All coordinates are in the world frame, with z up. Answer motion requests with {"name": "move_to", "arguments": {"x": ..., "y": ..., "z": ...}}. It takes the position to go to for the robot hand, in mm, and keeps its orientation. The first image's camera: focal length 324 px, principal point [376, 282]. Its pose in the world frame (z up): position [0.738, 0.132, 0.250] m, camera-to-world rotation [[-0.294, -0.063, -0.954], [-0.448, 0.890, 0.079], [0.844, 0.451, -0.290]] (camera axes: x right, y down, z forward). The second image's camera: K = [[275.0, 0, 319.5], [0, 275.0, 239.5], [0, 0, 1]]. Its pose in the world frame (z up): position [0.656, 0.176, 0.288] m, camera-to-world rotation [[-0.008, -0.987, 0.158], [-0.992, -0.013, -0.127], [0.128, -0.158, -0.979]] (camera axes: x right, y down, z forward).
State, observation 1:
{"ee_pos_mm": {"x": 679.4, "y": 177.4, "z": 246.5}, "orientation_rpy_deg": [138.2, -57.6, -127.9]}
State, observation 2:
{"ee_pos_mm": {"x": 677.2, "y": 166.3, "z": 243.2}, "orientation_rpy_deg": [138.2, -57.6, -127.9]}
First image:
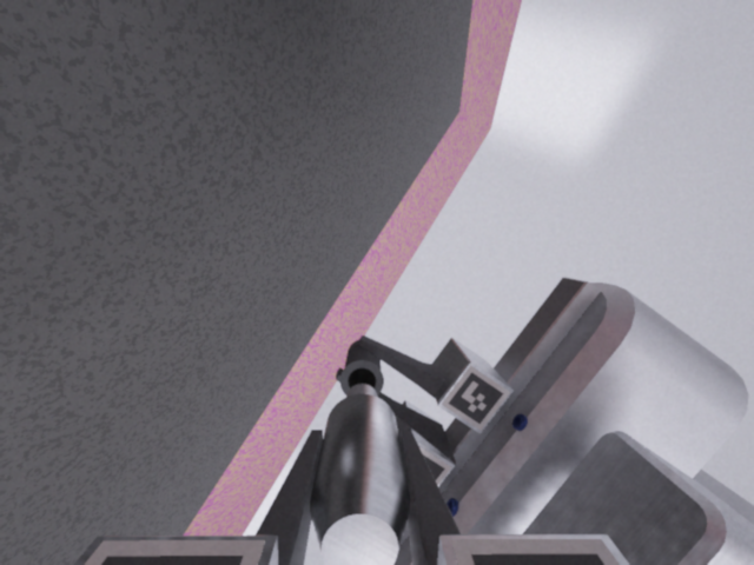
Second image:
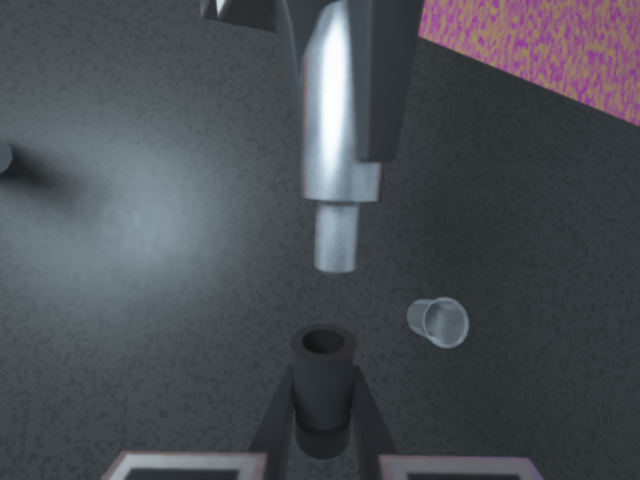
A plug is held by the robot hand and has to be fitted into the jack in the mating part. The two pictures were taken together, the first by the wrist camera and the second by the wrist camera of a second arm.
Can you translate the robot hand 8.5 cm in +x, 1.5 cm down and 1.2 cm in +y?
{"name": "move_to", "arguments": {"x": 762.2, "y": 178.3, "z": 228.2}}
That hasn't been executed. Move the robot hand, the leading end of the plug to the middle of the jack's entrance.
{"name": "move_to", "arguments": {"x": 663.6, "y": 168.0, "z": 238.7}}
